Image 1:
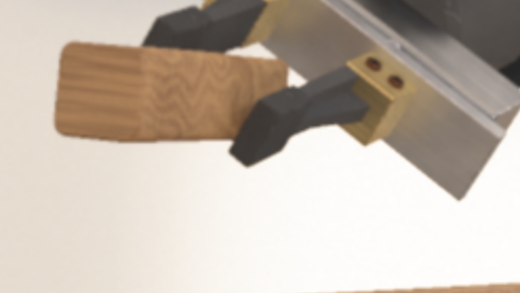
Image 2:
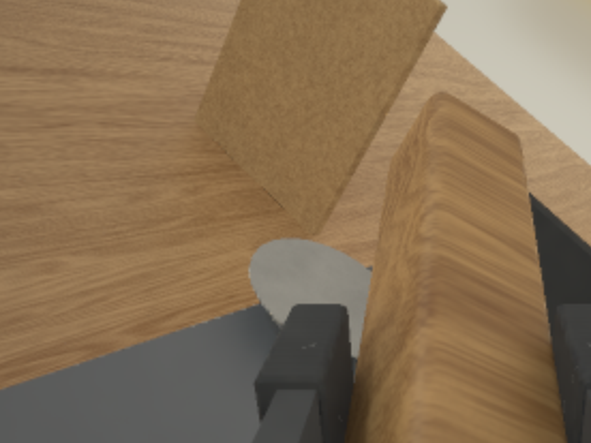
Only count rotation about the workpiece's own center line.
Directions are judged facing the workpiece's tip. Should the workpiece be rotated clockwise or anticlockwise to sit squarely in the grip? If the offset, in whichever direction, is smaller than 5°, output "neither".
clockwise
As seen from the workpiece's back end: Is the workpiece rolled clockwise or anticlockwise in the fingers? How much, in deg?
clockwise, 32°
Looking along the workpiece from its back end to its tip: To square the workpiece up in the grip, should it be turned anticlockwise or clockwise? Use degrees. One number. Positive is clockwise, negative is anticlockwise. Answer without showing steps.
-32
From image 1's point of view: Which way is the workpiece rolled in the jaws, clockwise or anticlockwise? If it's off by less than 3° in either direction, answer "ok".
anticlockwise
